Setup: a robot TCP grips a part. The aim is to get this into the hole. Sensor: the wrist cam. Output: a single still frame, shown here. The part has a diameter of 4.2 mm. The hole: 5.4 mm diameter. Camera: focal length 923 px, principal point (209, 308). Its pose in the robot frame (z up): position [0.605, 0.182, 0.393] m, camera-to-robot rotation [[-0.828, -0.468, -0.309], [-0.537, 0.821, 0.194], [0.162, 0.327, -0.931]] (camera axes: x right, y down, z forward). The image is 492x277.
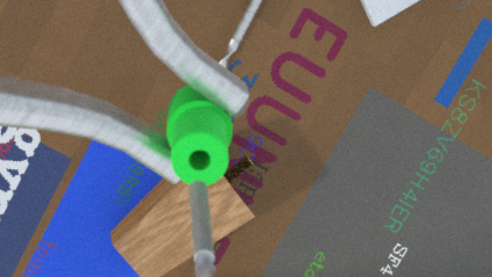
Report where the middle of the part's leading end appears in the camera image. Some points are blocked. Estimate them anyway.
(198, 187)
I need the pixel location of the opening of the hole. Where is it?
(199, 160)
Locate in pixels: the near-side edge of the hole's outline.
(199, 150)
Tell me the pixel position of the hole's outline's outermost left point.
(188, 160)
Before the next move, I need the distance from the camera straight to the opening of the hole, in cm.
22.5 cm
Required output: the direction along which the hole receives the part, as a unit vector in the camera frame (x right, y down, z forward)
[-0.01, -0.53, 0.85]
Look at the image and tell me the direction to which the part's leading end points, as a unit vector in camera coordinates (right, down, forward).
[-0.05, -0.58, 0.81]
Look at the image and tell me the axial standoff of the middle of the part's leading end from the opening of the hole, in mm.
12.5 mm
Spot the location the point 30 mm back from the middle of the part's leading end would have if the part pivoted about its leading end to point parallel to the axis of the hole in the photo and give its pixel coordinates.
(198, 250)
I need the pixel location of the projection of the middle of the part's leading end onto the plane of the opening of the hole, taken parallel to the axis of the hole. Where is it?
(197, 165)
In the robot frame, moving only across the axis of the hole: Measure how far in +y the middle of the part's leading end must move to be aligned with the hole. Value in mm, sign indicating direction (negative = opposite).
-1.3
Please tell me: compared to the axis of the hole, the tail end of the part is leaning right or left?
right
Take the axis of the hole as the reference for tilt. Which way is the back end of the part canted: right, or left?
It's canted right.
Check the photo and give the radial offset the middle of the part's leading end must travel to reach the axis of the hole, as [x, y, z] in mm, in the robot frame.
[0.3, -1.3, 0.4]
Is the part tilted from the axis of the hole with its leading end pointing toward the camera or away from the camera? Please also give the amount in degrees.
toward, 3 degrees
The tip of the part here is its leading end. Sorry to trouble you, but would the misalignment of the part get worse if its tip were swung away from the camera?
No
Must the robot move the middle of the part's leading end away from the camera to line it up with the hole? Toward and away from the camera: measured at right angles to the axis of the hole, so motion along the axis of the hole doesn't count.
no
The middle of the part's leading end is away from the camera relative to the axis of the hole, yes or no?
yes
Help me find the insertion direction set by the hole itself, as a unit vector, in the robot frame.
[0.00, -0.27, -0.96]
